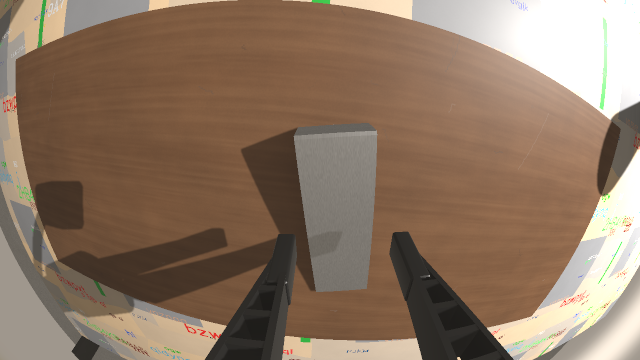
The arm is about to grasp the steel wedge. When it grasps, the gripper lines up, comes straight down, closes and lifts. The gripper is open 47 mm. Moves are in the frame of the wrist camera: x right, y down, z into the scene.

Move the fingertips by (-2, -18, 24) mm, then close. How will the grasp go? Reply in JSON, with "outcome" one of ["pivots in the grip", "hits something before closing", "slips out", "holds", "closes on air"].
{"outcome": "holds"}

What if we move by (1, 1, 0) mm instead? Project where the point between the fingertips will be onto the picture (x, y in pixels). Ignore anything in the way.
(346, 247)
